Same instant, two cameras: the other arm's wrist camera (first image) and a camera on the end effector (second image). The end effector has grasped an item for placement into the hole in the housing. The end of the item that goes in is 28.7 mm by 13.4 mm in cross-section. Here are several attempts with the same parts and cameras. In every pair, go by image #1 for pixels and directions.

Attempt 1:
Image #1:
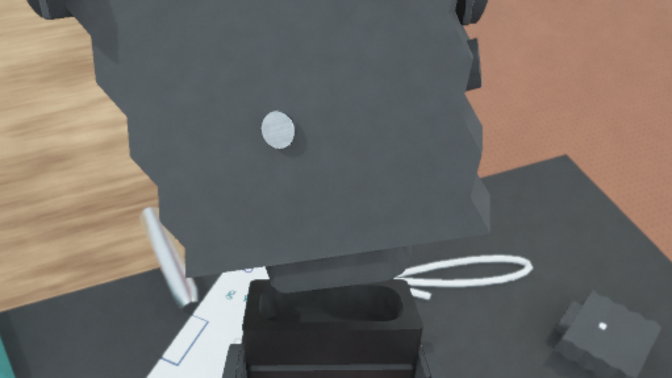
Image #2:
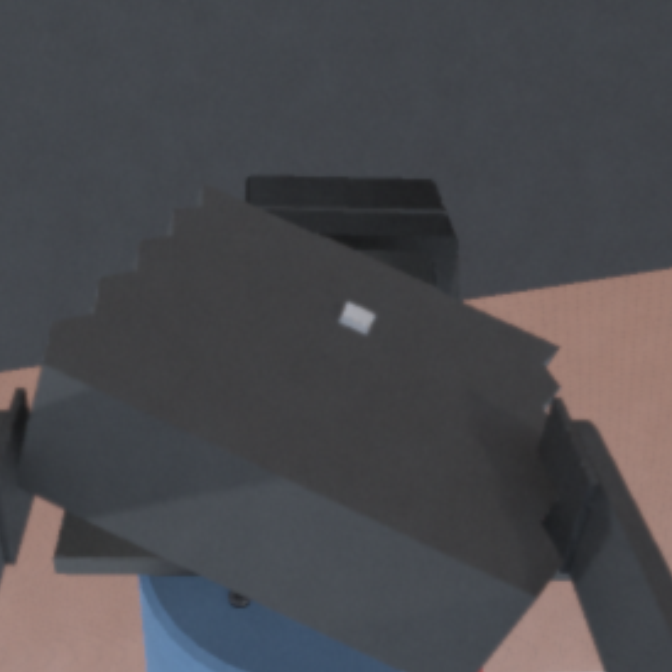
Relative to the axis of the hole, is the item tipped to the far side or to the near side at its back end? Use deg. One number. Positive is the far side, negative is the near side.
+4
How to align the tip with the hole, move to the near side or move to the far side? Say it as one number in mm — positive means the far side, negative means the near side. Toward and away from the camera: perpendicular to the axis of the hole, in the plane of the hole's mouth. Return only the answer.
-2.2
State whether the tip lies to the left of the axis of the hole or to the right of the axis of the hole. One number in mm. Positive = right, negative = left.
+1.8

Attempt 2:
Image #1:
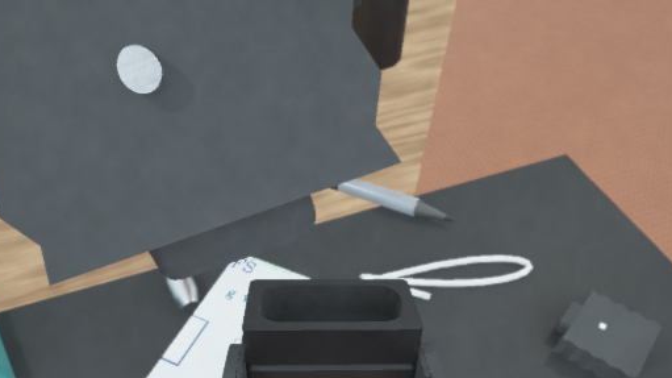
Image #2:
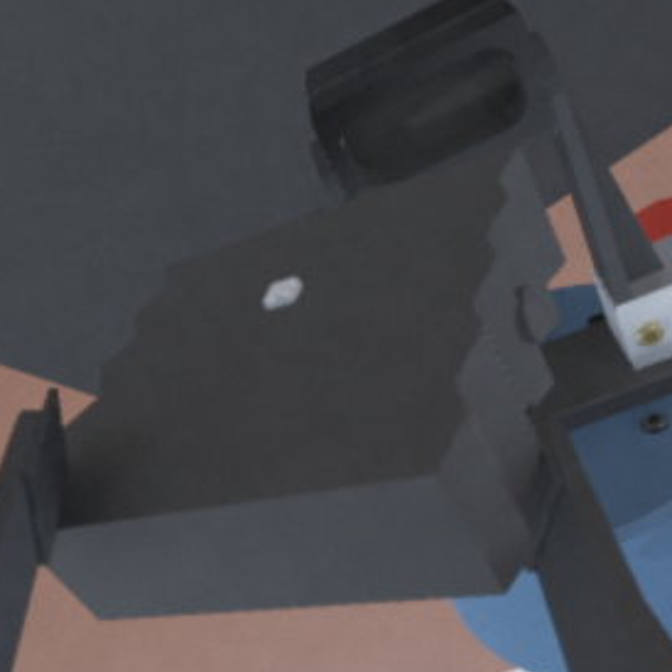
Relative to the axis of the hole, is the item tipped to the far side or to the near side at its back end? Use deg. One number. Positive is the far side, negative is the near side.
+2
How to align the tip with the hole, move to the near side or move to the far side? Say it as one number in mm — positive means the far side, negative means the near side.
+4.6
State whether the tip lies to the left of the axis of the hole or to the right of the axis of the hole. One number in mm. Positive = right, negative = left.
-16.7

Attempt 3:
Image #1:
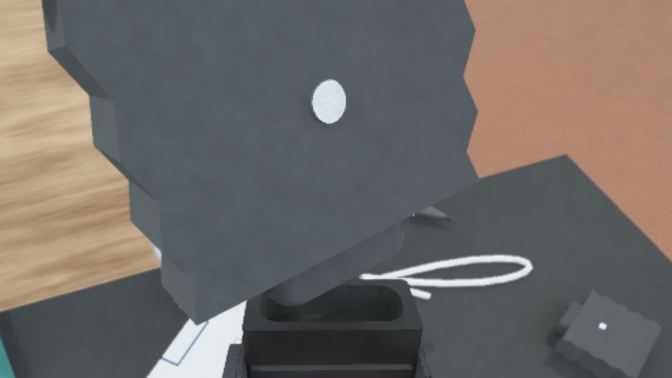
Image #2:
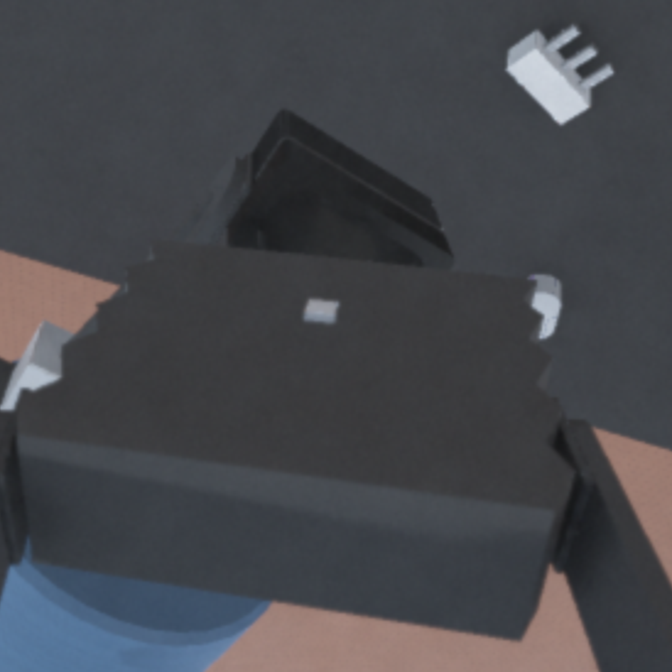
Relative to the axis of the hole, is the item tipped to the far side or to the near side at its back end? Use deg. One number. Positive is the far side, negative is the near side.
-1
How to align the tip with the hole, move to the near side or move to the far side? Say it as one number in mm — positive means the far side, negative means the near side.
+2.4
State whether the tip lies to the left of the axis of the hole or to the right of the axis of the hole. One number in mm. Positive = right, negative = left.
+0.3
